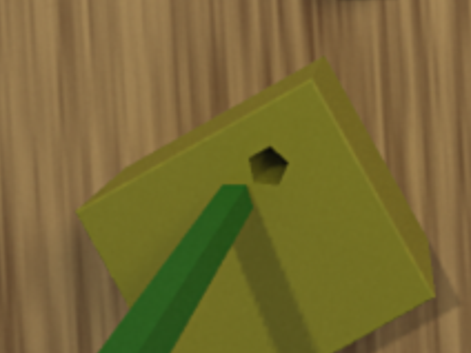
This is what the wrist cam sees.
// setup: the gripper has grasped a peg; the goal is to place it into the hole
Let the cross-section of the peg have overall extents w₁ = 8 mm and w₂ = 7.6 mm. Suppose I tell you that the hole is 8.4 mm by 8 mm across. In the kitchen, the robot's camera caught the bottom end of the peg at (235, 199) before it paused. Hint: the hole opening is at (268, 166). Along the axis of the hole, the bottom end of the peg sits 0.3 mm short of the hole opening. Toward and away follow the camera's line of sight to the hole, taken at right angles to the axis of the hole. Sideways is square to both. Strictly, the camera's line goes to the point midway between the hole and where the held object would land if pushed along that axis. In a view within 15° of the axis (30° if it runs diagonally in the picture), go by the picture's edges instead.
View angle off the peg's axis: 27°

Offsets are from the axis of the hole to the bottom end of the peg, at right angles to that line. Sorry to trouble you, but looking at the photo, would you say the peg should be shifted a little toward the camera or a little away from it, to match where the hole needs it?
toward

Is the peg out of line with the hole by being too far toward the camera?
No
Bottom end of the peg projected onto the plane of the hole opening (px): (235, 199)

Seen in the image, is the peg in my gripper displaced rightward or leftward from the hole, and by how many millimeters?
Leftward, 3 mm

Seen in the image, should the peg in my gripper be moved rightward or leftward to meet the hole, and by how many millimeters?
Rightward, 3 mm

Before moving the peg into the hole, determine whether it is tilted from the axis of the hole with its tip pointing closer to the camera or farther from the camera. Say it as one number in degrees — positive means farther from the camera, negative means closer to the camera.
-2

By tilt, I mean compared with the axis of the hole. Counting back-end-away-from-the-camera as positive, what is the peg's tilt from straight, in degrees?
2 degrees
